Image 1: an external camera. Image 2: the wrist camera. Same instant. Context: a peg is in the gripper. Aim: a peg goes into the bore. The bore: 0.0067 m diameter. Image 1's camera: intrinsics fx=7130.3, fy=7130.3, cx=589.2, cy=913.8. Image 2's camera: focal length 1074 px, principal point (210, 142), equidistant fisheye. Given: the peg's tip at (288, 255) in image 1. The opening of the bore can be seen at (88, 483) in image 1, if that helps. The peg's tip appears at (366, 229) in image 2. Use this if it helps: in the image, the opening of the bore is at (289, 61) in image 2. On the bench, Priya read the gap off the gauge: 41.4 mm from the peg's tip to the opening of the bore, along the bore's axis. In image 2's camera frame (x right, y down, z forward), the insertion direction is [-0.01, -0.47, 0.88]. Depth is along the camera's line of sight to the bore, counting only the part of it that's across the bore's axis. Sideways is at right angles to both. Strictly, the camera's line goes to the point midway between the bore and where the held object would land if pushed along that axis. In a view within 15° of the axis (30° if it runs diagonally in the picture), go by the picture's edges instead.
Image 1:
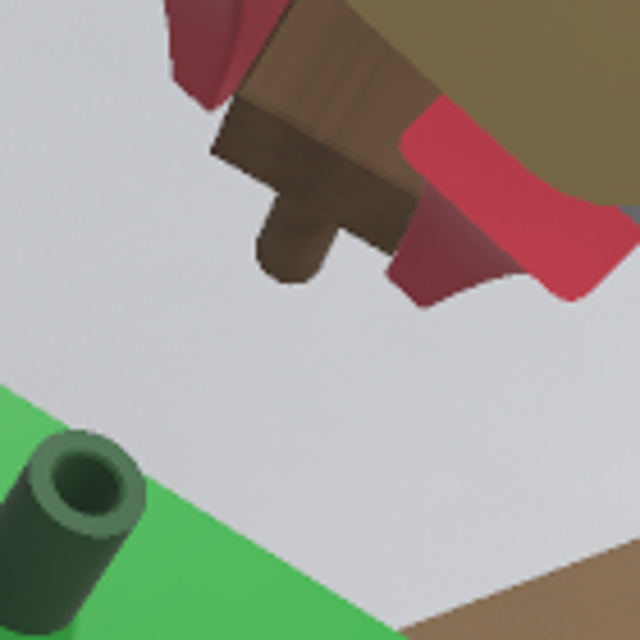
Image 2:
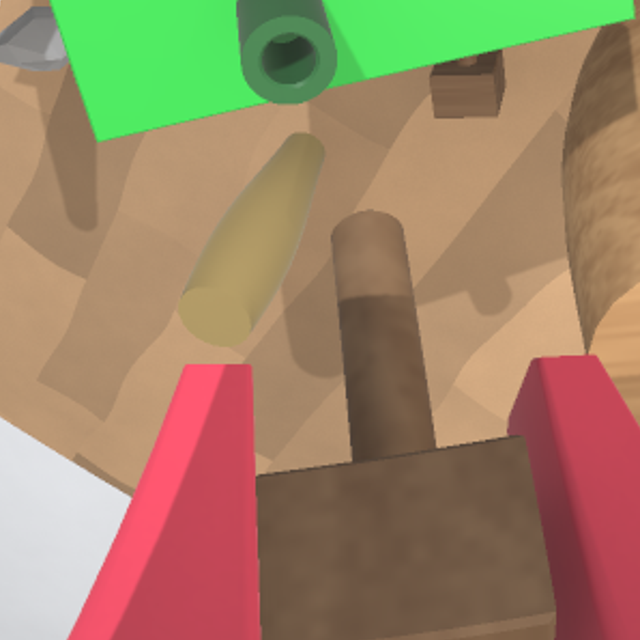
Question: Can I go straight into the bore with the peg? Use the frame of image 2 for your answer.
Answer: Not yet. Tilt the peg's tail end 4° to the right and 15° toward the viewer, pivoting on its tip. Move the peg 4.0 mm to the left and 1.4 mm away from the viewer. Then push it straight in.
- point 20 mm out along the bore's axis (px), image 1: (161, 369)
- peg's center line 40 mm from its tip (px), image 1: (375, 64)
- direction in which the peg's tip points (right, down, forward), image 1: [-0.22, 0.32, 0.92]
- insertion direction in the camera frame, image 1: [-0.39, 0.48, 0.79]
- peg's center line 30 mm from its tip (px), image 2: (404, 545)
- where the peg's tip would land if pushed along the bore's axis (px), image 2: (319, 44)
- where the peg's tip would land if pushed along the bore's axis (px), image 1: (130, 496)
